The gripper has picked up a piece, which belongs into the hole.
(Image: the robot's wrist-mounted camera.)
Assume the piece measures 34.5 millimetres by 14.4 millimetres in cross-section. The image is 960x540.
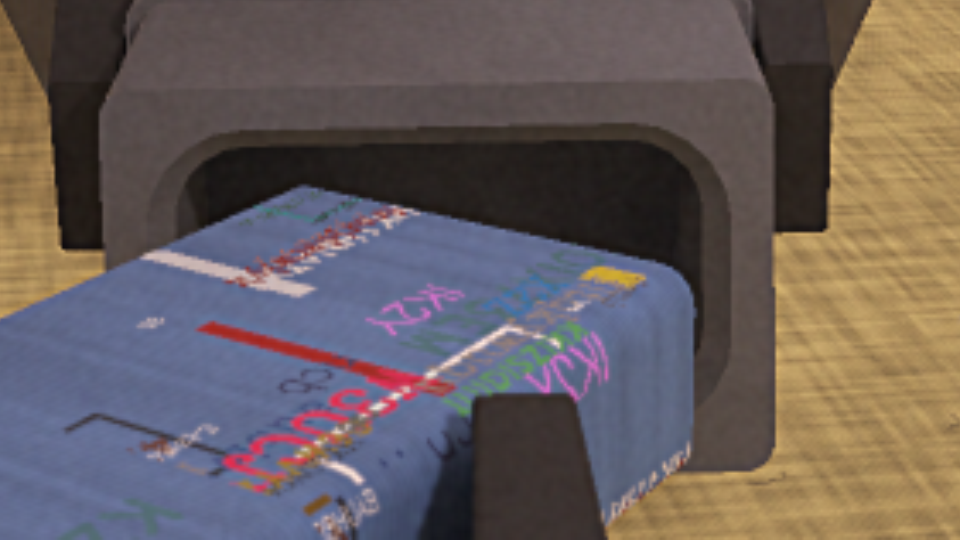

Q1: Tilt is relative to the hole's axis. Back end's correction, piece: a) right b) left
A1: a

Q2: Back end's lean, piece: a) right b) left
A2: b

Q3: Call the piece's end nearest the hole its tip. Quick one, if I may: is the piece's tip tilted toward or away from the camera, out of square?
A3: Away

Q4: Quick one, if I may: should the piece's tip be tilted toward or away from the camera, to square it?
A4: Toward

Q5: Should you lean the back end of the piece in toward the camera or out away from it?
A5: away

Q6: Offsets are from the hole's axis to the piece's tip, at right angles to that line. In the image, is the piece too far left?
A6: No

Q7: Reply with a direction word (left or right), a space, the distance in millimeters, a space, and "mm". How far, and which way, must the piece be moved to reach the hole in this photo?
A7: left 3 mm

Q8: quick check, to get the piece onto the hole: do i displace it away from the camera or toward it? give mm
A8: away from the camera, 3 mm

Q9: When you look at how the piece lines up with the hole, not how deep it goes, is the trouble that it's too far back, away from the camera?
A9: No

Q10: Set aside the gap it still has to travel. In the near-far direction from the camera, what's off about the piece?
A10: It's too near the camera.
